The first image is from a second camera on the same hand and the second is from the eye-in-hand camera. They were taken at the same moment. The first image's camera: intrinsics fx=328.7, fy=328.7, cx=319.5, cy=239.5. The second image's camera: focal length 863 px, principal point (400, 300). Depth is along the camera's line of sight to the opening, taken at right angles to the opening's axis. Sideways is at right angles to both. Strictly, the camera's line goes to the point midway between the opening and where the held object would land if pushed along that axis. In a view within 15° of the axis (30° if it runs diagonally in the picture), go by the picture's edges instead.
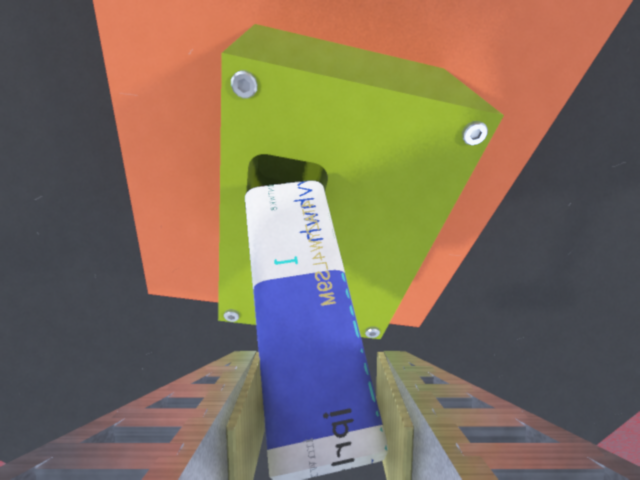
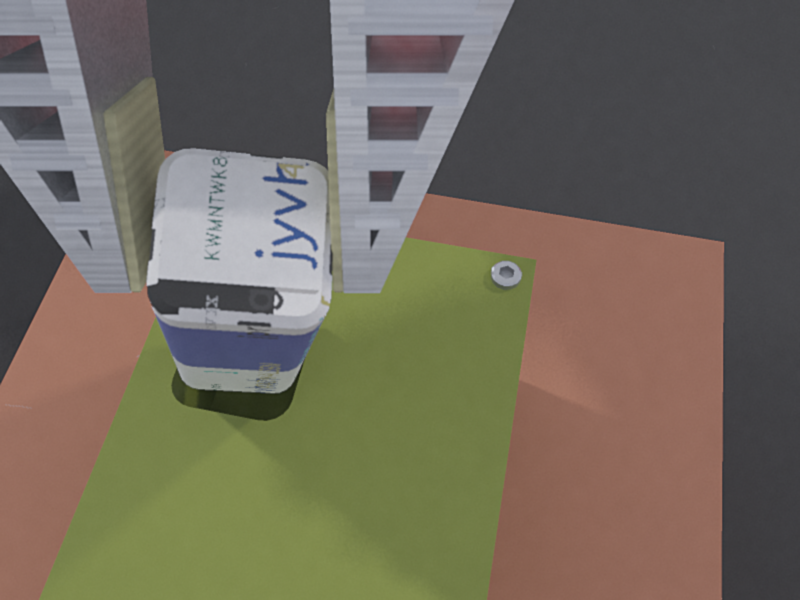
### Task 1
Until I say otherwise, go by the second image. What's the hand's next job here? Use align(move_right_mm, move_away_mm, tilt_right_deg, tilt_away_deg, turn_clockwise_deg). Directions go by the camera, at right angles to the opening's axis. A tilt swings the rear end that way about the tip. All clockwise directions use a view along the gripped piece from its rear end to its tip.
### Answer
align(-0.9, -0.4, -3, 21, 12)
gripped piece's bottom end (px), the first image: (285, 205)
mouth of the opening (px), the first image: (285, 193)
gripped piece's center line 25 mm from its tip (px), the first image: (299, 288)
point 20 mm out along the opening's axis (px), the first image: (279, 235)
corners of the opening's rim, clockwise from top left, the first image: (249, 150), (331, 165), (315, 229), (244, 218)
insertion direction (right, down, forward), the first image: [-0.01, -0.64, 0.77]
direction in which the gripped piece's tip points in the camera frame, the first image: [-0.18, -0.83, 0.52]
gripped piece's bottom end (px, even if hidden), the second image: (240, 335)
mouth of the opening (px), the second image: (242, 358)
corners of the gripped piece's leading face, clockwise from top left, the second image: (194, 283), (293, 291), (287, 387), (185, 382)
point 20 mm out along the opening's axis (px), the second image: (224, 302)
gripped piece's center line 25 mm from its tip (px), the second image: (241, 304)
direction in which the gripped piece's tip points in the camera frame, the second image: [-0.18, 0.23, 0.96]
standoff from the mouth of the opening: 7.6 mm
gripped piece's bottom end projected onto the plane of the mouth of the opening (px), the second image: (246, 355)
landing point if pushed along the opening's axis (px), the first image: (287, 191)
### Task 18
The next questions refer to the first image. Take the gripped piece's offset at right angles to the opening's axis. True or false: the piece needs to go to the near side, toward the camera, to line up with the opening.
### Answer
False
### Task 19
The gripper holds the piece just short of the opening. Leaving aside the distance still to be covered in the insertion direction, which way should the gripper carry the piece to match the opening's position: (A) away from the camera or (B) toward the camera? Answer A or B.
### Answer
A
